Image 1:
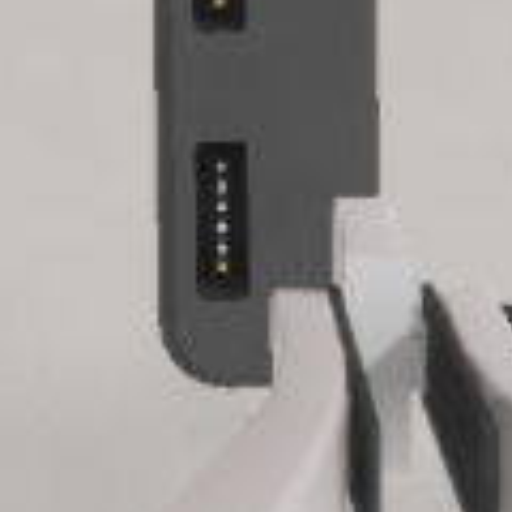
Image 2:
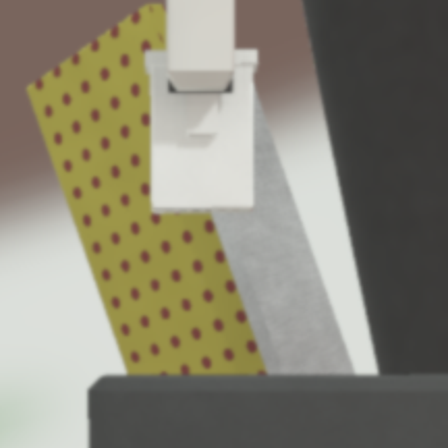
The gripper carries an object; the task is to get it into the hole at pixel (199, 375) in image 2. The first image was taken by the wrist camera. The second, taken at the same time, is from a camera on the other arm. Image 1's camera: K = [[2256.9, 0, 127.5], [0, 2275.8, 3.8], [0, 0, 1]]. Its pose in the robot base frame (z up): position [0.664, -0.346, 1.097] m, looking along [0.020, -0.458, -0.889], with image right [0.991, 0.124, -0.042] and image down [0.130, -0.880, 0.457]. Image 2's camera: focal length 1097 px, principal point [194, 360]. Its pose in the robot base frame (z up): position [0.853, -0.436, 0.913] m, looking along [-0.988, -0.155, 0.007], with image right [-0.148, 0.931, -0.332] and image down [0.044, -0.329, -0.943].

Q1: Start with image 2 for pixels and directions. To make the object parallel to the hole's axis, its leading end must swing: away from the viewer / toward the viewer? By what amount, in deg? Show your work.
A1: Leading end at [202, 211]
10 mm back along its center line: [202, 143]
If it were straight, that would be at [202, 143]
The difference has a component of 0.3 px away from the viewer
At about 1.15 px/mm, that's 0.3 / 1.15 = 0.3 mm
Its tail end leans asin(0.3 / 10) = 2° that way, so its leading end points toward the viewer
Answer: 2° away
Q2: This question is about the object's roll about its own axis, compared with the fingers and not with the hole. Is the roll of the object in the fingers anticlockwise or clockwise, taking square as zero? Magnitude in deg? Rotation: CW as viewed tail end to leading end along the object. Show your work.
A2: Across its leading end, its midline runs from [152, 211] to [253, 210]
Square in the fingers, that would run from [152, 211] to [253, 210]
So it's rolled about 0°
Answer: 0°
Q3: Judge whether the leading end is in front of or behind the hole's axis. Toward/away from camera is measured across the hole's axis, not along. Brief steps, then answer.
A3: Image 2: leading end at [202, 211], hole at [199, 375]
Image 1: leading end at [359, 282], hole at [222, 221]
Let g be the gap along the axis, d the offset away from image 2's camera, and s the offset to the right in image 2
s ≈ 0.4 mm
In image 2 it looks 24.5 mm out along the axis: 1.0 g + 0.04 d = 24.5
In image 1 it looks 11.1 mm across the axis (right is positive): -0.99 d + 0.1 s = 11.1
Solving: g = 24.9 mm, d = -11.2 mm
Answer: in front
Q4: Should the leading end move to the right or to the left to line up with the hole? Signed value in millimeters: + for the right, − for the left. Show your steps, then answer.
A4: Leading end at [202, 211], hole at [199, 375]
Gap along the axis ≈ 24.9 mm
Pushed straight in, it lands at [202, 377]
Its miss has a component of 2.7 px to the right
Scale that way ≈ 6.46 px/mm
Offset = 2.7 / 6.46 = 0.4 mm
Answer: -0.4
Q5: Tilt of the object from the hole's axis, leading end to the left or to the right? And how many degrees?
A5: 1° right
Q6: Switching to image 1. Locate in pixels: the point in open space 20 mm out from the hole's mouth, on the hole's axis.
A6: [228, 273]
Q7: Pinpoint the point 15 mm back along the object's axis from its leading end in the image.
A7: [371, 333]
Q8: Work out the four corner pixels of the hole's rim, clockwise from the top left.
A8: [194, 141], [247, 140], [249, 300], [196, 300]
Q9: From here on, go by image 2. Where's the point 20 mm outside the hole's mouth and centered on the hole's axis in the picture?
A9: [200, 249]
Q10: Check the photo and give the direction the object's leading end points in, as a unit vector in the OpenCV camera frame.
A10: [0.01, 1.00, 0.00]
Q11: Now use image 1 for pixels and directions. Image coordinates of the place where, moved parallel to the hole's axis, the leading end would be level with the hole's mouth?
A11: [337, 215]
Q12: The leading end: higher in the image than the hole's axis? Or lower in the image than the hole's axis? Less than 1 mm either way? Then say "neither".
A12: neither
